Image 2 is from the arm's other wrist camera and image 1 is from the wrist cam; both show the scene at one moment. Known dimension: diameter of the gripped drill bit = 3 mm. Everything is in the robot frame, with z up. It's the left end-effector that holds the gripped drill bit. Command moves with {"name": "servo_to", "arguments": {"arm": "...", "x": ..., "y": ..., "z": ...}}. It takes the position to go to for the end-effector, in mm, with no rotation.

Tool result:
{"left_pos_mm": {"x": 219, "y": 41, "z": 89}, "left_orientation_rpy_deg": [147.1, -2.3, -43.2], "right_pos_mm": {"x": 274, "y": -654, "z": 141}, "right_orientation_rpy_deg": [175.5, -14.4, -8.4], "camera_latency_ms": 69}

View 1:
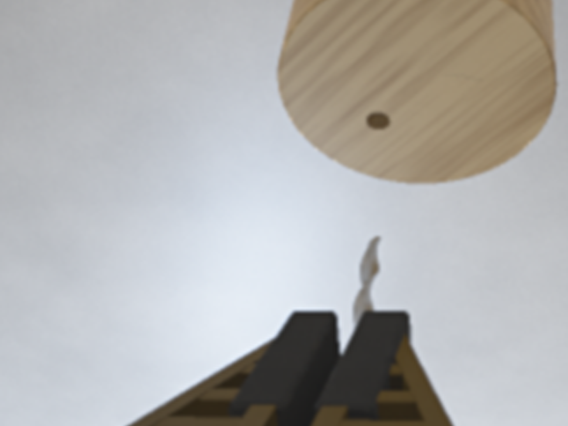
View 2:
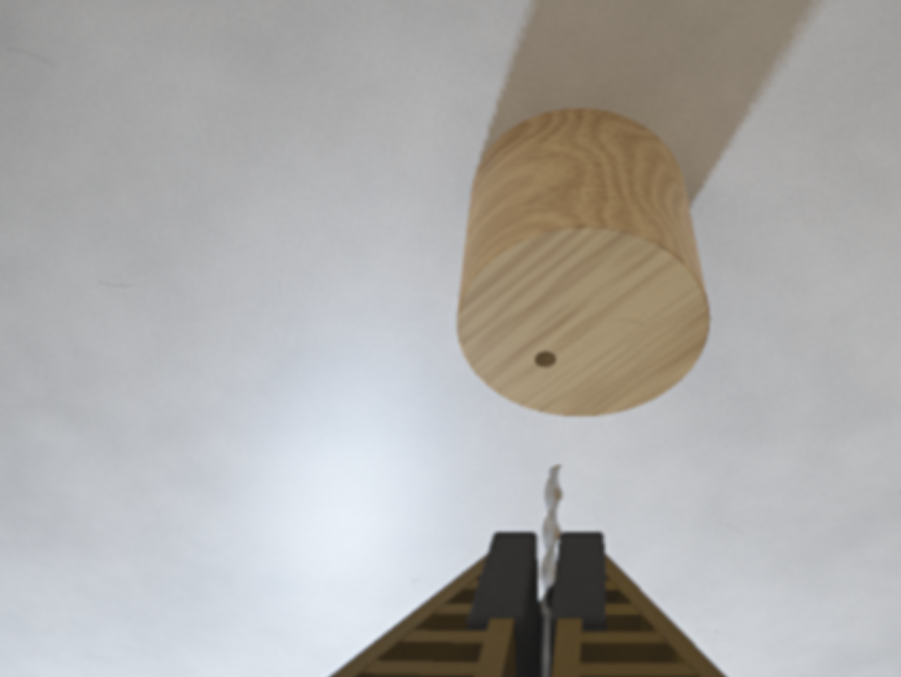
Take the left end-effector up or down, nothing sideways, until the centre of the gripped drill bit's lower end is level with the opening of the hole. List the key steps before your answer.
Now at {"x": 219, "y": 41, "z": 89}
Move by {"x": 0, "y": 0, "z": -26}
x: 219 + 0 = 219
y: 41 + 0 = 41
z: 89 - 26 = 63
=> {"name": "servo_to", "arguments": {"arm": "left", "x": 219, "y": 41, "z": 63}}
